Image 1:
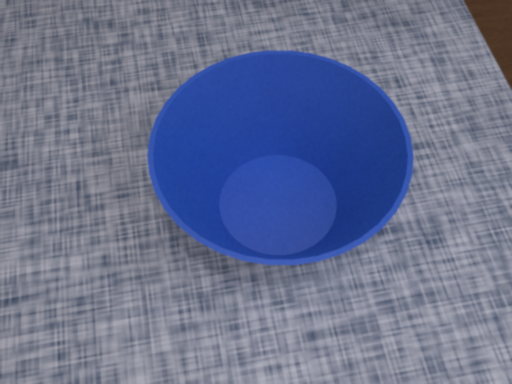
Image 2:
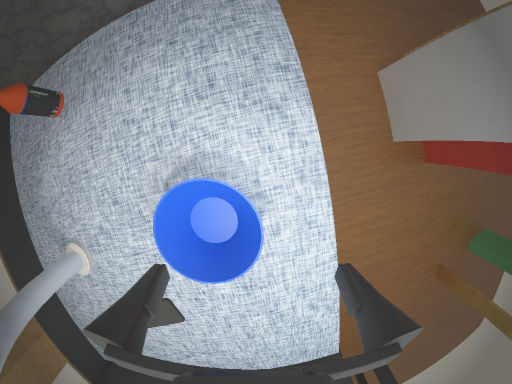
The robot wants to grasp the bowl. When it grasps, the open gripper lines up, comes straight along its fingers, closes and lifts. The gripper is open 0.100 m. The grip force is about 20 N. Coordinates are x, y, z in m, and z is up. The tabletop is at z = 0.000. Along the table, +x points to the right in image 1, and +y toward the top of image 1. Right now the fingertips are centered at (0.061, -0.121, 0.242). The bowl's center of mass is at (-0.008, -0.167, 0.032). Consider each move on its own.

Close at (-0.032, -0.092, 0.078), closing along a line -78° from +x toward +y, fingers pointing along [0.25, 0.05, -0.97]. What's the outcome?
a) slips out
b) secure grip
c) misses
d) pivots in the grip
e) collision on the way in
c

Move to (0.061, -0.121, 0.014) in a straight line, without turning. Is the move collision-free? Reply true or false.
false
